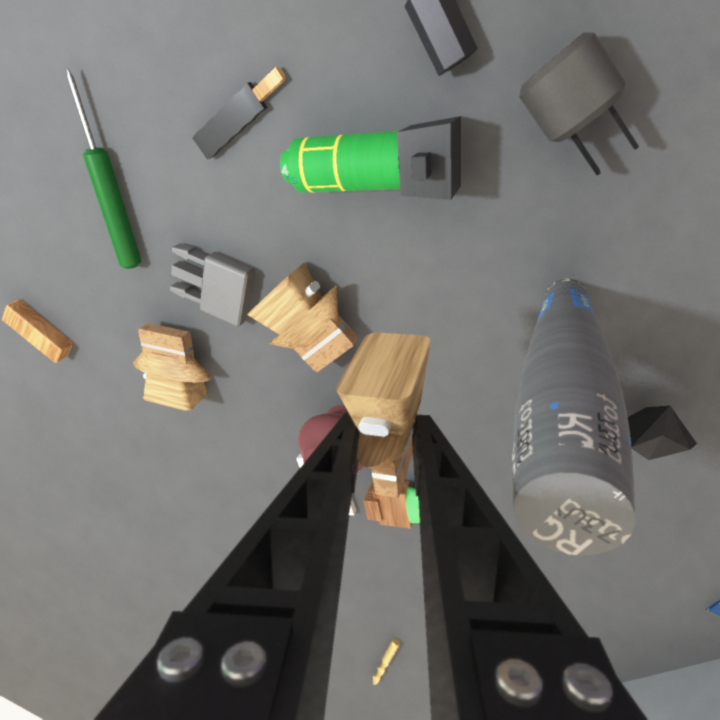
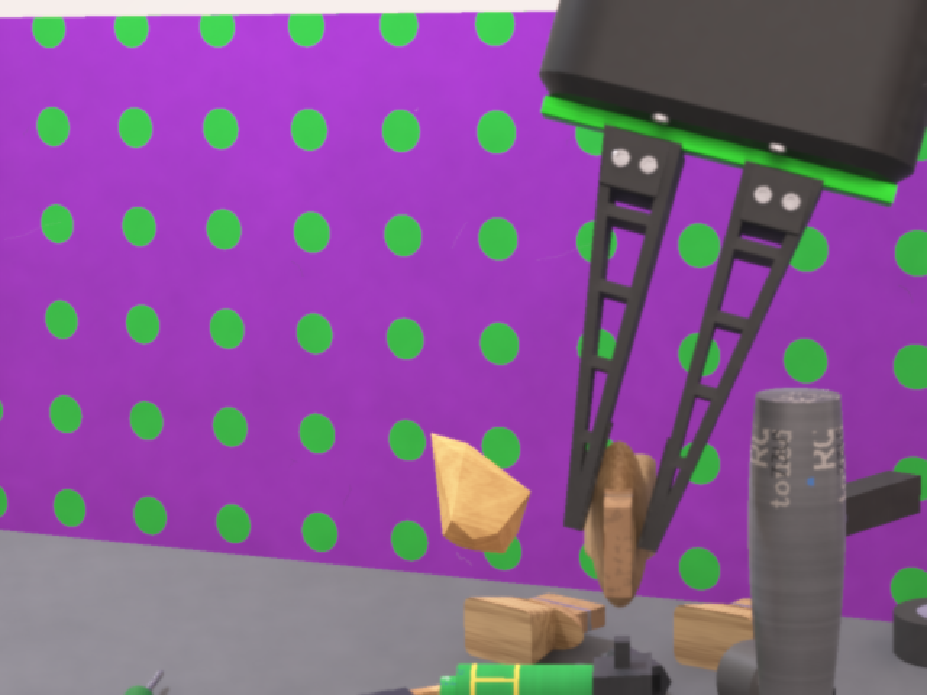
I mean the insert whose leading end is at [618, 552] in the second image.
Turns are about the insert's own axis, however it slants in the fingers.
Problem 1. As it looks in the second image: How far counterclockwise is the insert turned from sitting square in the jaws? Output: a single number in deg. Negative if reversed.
14

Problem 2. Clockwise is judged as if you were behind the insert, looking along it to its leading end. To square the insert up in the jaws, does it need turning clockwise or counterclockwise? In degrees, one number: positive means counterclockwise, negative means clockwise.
14

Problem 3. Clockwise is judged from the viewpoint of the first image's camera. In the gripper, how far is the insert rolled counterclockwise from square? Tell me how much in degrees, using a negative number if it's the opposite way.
-14

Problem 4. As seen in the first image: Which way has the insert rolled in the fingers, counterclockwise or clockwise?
clockwise
